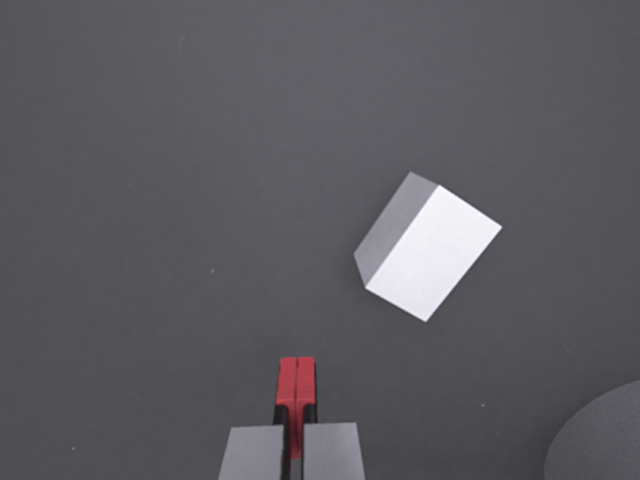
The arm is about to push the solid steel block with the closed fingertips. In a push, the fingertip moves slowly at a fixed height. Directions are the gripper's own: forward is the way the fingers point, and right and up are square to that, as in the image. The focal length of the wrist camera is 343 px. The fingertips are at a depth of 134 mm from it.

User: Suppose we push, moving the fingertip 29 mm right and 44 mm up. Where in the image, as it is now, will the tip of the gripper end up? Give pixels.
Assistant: (377, 278)

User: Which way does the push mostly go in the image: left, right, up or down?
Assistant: up

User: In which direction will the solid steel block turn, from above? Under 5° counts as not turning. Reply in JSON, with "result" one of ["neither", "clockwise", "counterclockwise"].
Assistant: {"result": "clockwise"}
